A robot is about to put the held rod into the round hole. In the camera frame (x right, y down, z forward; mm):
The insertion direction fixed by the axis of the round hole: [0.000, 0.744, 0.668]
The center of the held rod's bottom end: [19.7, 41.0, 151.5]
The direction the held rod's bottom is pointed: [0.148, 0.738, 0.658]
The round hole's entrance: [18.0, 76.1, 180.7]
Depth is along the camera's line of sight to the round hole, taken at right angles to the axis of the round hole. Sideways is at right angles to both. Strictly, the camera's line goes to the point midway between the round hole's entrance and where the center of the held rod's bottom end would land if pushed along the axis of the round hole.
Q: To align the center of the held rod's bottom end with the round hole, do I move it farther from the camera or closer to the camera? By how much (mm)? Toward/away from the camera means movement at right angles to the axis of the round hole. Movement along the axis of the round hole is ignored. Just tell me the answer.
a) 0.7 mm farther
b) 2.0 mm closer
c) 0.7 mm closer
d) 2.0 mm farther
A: b
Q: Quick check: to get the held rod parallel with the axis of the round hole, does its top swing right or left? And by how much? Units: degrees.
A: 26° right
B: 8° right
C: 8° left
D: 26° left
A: B
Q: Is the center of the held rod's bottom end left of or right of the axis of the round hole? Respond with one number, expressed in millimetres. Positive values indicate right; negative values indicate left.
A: 1.3
